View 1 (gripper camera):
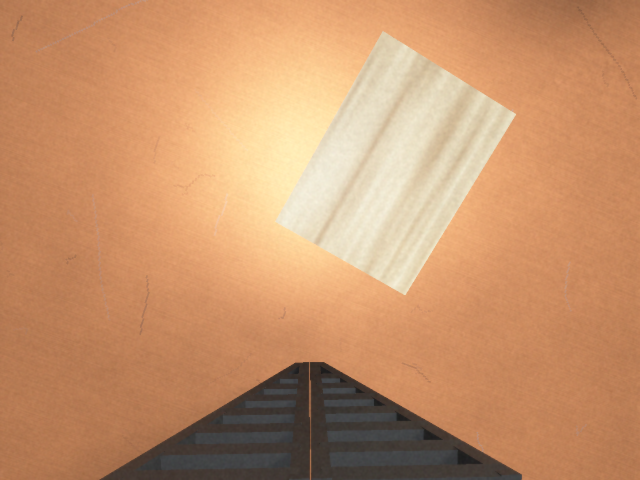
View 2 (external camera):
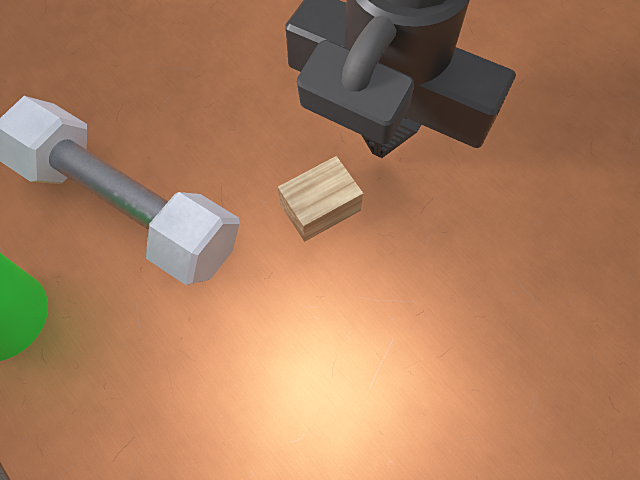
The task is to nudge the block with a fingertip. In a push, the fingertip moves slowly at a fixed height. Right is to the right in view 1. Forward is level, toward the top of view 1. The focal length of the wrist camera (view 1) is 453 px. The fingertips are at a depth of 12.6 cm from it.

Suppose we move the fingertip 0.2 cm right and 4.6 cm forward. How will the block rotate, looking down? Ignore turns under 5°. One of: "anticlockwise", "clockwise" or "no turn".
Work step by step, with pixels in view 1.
The push goes from [309, 381] to [316, 216].
In view 1, it goes mostly up.
The center of mass is at [384, 169].
The push's line passes left of the center of mass.
Pushing up, left of the center of mass, turns it clockwise.
Answer: clockwise

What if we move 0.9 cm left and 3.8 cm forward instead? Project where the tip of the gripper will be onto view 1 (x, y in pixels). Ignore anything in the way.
[276, 247]

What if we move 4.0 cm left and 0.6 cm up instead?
[157, 393]

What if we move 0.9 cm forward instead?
[309, 349]

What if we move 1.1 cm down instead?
[309, 365]
